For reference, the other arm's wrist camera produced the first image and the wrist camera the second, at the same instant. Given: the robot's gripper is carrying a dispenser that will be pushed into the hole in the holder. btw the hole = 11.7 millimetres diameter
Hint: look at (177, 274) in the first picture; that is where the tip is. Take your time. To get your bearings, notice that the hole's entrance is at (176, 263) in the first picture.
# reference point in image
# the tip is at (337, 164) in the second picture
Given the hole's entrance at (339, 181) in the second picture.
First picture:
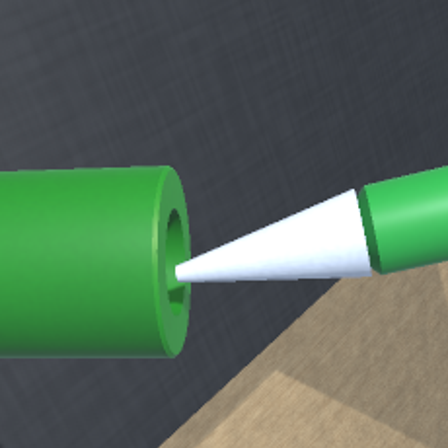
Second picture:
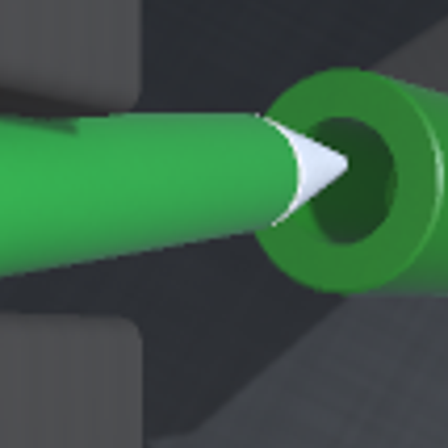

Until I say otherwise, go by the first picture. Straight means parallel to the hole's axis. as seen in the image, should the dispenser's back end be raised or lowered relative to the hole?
it should be lowered.
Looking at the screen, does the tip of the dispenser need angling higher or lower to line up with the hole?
Higher
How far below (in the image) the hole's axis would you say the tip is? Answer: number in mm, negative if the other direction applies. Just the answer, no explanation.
+1.2
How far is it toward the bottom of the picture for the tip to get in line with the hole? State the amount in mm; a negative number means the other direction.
-1.2
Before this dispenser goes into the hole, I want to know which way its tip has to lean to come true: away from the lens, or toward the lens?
Toward the lens
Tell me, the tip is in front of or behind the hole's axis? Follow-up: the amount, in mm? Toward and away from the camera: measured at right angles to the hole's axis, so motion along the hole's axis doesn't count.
In front, 0.9 mm
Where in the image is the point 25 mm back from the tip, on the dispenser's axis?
(416, 221)
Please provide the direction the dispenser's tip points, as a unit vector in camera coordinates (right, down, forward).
[-0.96, 0.20, 0.19]
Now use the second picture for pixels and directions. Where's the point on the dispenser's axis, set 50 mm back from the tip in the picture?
(38, 191)
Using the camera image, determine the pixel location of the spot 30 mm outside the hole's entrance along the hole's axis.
(129, 148)
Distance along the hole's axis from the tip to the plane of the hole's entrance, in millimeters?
0.3 mm
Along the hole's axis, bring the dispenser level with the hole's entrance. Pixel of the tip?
(339, 164)
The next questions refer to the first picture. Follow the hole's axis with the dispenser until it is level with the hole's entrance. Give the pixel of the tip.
(174, 274)
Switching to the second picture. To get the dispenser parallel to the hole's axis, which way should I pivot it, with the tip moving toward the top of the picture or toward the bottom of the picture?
Down
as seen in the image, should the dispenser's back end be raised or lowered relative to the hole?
it should be raised.
